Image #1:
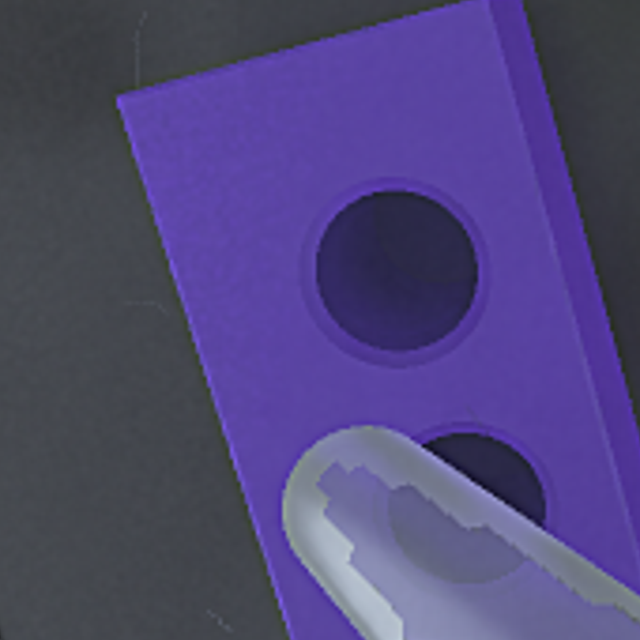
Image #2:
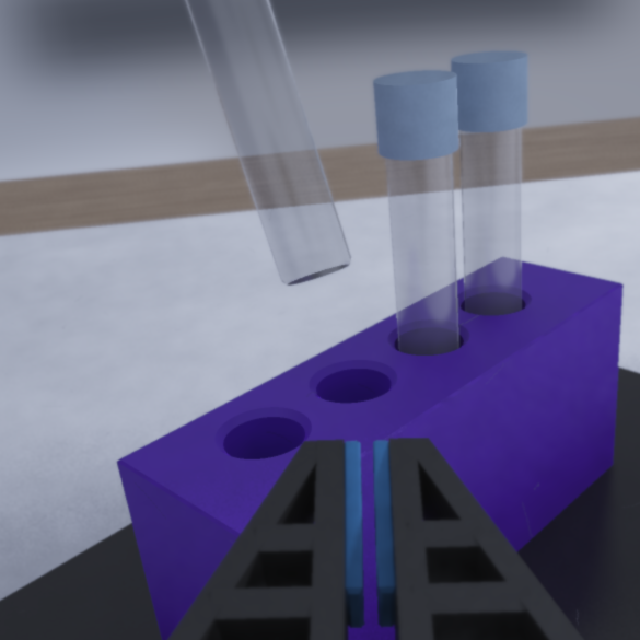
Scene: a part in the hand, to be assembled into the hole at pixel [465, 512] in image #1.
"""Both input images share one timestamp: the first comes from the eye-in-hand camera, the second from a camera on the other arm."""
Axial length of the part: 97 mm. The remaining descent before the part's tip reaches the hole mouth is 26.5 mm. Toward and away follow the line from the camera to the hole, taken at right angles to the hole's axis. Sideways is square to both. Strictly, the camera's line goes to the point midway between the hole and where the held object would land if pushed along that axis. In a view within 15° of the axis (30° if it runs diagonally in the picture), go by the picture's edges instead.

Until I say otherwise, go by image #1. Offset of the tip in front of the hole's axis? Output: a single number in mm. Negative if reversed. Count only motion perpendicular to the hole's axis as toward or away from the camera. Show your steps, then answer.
Image #1: tip at [361, 504], hole at [465, 512]
Image #2: tip at [318, 274], hole at [353, 380]
Let g be the gap along the axis, d the offset away from image #1's camera, and s the offset to the right in image #1
s ≈ -8.5 mm
In image #1 it looks 1.8 mm out along the axis: 0.28 g + 0.96 d + 0.08 s = 1.8
In image #2 it looks 19.0 mm out along the axis: 0.88 g + 0.05 d + 0.48 s = 19.0
Solving: g = 26.5 mm, d = -5.2 mm
Answer: 5.2
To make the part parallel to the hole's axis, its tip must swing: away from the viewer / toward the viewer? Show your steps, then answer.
Tip at [361, 504]
30 mm back along its center line: [455, 590]
If it were straight, that would be at [299, 626]
The difference has a component of 81.0 px toward the viewer
At about 14.59 px/mm, that's 81.0 / 14.59 = 5.6 mm
Its tail end leans asin(5.6 / 30) = 11° that way, so its tip points away from the viewer
Answer: toward
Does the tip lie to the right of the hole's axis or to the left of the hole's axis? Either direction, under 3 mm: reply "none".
left
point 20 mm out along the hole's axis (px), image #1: [445, 576]
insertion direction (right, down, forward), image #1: [0.00, -0.24, 0.97]
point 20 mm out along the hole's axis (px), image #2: [343, 287]
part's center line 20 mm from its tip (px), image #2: [281, 162]
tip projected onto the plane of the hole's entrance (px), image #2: [333, 405]
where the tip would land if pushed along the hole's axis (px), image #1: [400, 430]
